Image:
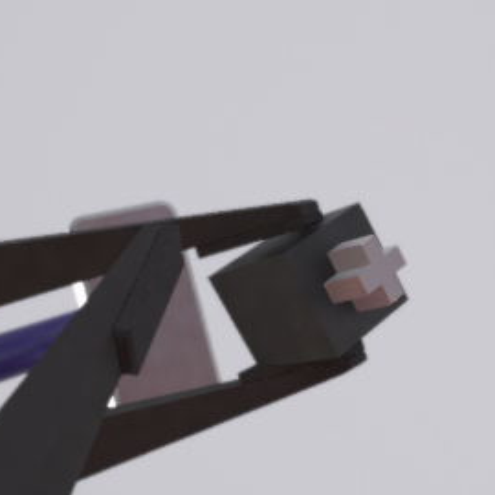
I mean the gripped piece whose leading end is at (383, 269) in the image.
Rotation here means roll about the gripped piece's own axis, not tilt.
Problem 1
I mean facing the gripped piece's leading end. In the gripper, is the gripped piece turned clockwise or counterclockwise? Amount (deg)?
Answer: 13° counterclockwise

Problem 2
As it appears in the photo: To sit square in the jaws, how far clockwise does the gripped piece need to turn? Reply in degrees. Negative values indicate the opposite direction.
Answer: +13

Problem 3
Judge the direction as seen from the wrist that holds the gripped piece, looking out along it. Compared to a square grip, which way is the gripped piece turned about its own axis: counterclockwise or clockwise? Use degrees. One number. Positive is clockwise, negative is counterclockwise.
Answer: +13
